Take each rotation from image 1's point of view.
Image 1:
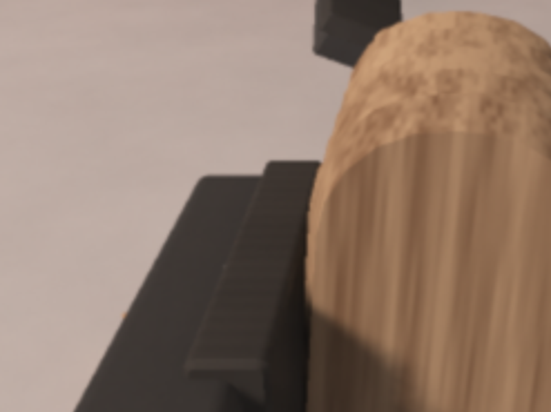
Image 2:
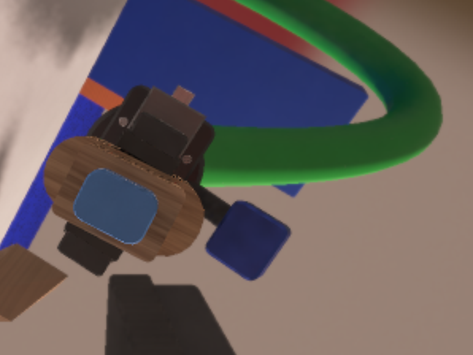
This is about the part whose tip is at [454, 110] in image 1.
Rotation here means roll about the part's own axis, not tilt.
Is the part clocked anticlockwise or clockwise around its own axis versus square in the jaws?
clockwise
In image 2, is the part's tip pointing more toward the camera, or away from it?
toward
